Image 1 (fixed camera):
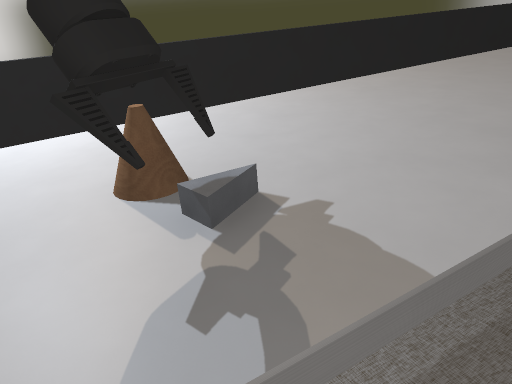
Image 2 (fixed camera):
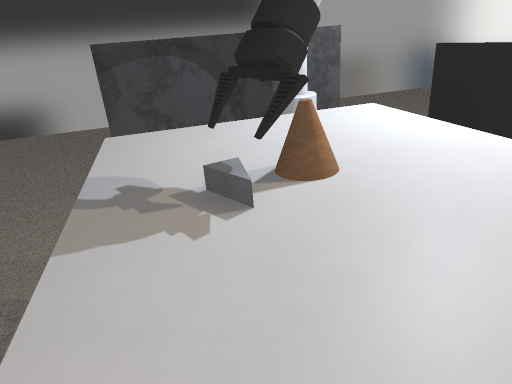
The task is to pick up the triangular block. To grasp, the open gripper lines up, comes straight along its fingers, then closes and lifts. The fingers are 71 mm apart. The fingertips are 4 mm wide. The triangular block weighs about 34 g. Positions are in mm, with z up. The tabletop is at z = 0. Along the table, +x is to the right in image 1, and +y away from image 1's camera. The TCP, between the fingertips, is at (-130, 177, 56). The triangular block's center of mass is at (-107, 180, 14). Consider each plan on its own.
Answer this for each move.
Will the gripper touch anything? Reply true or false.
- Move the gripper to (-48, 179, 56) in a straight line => false
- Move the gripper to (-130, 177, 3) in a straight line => true
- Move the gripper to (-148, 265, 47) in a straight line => true
